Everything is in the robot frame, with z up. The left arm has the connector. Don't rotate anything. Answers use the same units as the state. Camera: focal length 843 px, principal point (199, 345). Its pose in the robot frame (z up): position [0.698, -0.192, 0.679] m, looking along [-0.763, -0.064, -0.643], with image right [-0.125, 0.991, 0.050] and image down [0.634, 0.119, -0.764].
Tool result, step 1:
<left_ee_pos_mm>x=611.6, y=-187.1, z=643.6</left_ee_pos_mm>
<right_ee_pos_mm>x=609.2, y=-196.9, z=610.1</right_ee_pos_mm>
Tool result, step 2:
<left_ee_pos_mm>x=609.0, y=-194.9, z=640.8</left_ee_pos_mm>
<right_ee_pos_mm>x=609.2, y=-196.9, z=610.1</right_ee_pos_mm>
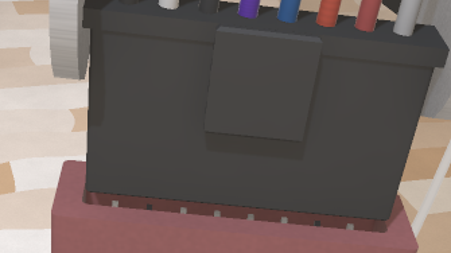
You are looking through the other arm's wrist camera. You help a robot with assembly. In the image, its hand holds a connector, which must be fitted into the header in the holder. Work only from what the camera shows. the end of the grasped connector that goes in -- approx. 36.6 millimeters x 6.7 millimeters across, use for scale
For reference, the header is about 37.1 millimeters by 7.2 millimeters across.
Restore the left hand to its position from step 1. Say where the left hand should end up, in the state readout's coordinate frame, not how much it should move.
x=611.6, y=-187.1, z=643.6
